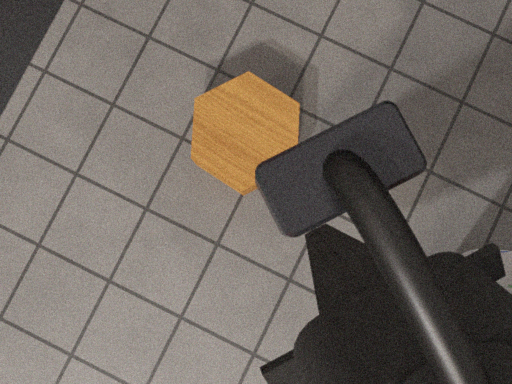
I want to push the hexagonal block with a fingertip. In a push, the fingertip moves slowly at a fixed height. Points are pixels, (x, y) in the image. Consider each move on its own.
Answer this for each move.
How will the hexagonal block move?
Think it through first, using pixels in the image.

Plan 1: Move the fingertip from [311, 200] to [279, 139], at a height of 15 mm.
Center of mass: [246, 135]
Looking along the push, its line passes 19 mm right of the center of mass.
Pushing on the right turns it counterclockwise.
Answer: It slides, and turns counterclockwise by about 15° (seen from above).

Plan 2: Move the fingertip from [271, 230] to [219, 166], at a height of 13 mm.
Center of mass: [246, 135]
Looking along the push, its line passes 27 mm left of the center of mass.
Pushing on the left turns it clockwise.
Answer: It slides, and turns clockwise by about 20° (seen from above).
